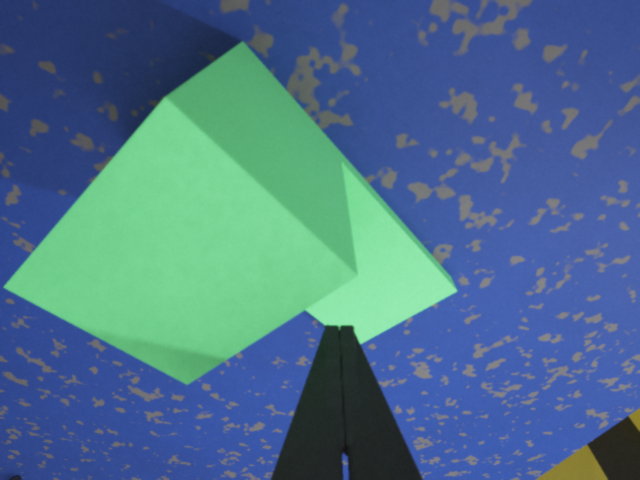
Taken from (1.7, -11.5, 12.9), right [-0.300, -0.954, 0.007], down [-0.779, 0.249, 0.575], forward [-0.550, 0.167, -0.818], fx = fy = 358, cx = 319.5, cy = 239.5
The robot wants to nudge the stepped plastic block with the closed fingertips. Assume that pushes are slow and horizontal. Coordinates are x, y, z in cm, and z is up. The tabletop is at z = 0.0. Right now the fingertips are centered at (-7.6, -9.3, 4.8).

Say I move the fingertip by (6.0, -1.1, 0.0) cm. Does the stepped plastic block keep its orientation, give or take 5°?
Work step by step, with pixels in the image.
The push goes from (338, 330) to (314, 162).
In the image, it goes mostly up.
The center of mass is at (251, 218). Projected to the push's height, it's at (241, 252).
The push's line passes right of the center of mass.
Pushing up, right of the center of mass, turns it counterclockwise.
Answer: No.

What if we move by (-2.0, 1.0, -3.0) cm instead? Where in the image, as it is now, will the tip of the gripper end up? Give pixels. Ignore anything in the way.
(325, 311)

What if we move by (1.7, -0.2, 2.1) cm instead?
(332, 349)

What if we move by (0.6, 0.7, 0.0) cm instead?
(313, 322)

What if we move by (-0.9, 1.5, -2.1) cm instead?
(305, 311)

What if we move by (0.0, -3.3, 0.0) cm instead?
(437, 309)

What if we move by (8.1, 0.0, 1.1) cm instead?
(225, 102)
